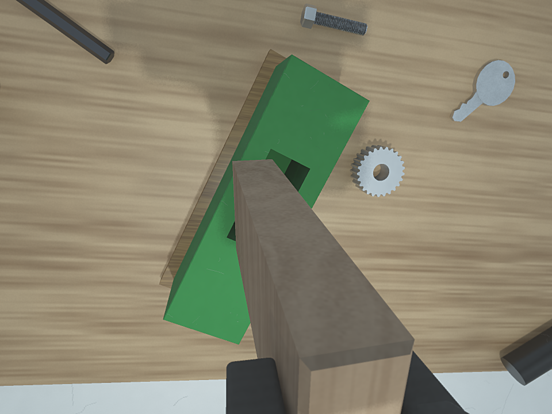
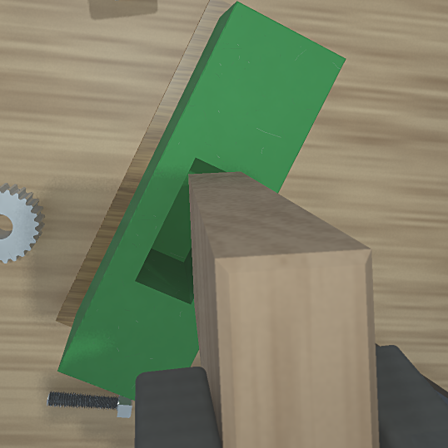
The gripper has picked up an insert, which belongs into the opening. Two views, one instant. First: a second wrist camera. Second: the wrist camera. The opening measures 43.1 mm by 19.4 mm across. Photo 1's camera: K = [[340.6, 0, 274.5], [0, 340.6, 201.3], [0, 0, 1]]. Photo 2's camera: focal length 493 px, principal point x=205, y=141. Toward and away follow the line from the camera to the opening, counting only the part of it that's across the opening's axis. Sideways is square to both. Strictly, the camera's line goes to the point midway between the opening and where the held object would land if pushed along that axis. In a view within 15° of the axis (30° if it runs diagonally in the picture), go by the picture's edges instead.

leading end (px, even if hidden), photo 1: x=253, y=205
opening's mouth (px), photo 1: x=268, y=203
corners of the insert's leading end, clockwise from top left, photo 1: x=235, y=163, x=268, y=161, x=269, y=243, x=238, y=246
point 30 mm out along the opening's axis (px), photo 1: x=280, y=225
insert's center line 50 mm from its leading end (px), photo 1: x=277, y=269
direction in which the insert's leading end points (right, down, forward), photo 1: [-0.20, -0.36, 0.91]
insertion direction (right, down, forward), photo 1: [-0.16, -0.26, 0.95]
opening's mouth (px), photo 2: x=193, y=232
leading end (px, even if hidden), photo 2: x=217, y=237
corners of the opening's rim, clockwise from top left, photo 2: x=195, y=157, x=251, y=183, x=190, y=304, x=134, y=281
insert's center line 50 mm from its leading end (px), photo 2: x=238, y=289
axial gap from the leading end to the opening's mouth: 4.4 mm
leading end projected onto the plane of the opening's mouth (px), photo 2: x=215, y=232
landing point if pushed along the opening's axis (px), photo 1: x=252, y=202

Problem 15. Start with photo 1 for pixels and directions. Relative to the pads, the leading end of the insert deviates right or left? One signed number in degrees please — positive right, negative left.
-4

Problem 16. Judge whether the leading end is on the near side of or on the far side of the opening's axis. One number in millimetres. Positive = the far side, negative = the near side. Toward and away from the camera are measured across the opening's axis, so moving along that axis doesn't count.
-3.2

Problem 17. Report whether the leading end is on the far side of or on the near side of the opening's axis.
near side

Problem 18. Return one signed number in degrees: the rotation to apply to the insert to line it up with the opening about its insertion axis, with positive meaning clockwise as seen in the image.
28

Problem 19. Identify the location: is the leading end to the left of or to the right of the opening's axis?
left

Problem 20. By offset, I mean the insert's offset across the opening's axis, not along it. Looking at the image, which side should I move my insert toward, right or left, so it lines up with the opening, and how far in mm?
Right, 6.2 mm

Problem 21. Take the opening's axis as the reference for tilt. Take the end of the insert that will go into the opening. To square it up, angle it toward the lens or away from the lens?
Away from the lens
